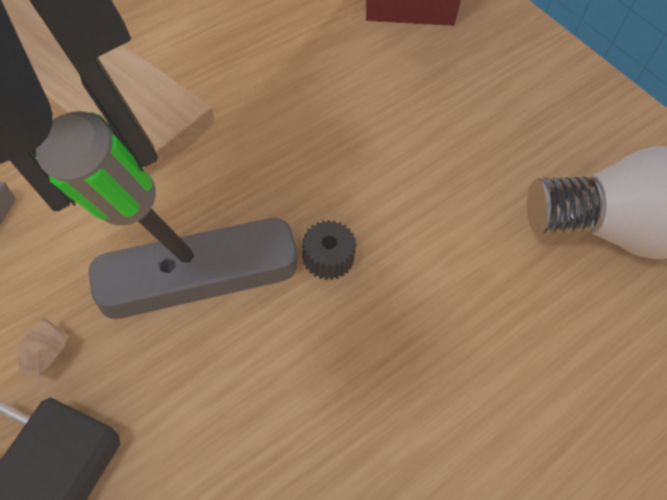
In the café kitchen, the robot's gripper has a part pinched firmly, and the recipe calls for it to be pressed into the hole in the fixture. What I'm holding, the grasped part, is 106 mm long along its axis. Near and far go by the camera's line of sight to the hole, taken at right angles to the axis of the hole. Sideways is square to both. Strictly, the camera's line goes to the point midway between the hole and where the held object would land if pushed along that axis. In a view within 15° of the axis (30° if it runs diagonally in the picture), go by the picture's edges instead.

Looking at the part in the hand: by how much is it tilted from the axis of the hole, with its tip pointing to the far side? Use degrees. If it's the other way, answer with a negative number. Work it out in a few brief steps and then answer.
Tip at (187, 256)
50 mm back along its center line: (143, 213)
If it were straight, that would be at (166, 187)
The difference has a component of 16.1 px to the near side
At about 2.31 px/mm, that's 16.1 / 2.31 = 7.0 mm
Its top leans asin(7.0 / 50) = 8° that way, so its tip points to the far side
Answer: +8
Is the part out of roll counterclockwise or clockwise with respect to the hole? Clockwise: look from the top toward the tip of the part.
Counterclockwise
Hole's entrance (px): (167, 265)
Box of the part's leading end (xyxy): [180, 250, 193, 261]
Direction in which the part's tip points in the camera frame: [0.10, 0.31, 0.95]
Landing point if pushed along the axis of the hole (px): (189, 264)
